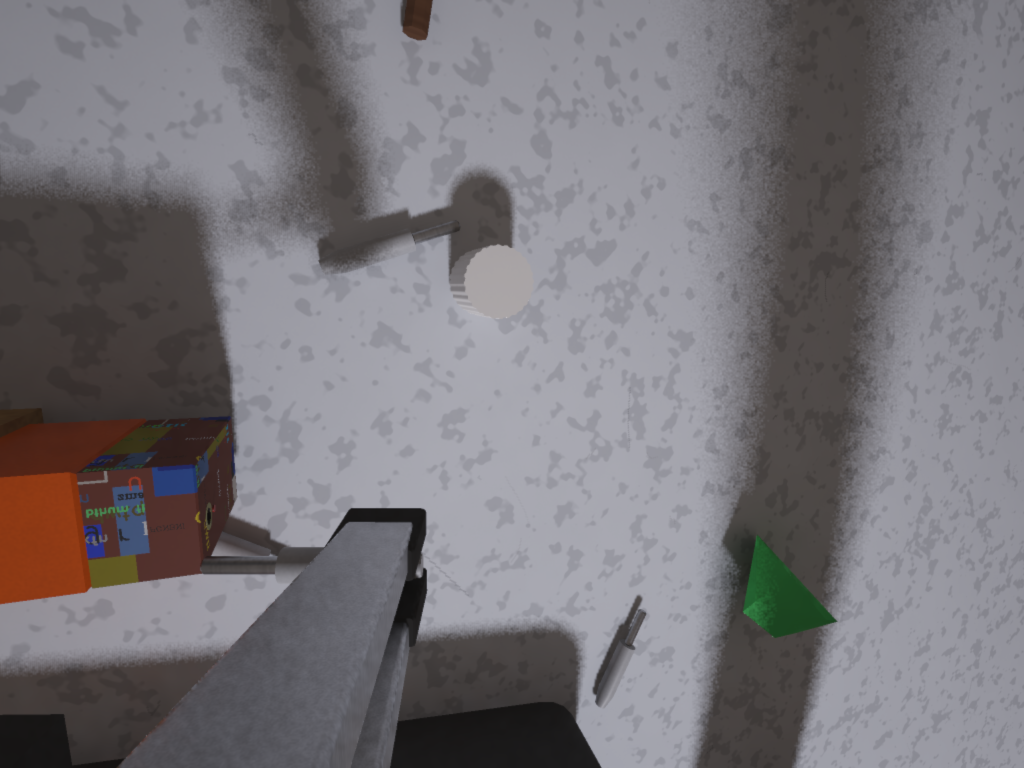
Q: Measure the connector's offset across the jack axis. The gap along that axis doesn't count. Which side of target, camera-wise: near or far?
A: Near.
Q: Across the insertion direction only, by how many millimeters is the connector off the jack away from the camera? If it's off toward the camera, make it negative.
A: -13.9 mm
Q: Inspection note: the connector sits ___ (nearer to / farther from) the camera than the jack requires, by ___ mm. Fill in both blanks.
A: Nearer to, 13.9 mm
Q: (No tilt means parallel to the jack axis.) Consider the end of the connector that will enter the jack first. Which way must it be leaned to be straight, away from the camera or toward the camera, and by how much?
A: Toward the camera, 15.7°
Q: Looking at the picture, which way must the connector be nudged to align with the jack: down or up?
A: Up
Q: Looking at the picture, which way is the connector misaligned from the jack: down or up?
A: Down
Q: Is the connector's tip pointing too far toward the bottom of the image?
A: No
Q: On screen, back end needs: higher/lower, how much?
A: Higher, 6.8°
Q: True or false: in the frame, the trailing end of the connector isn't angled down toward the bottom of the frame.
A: False
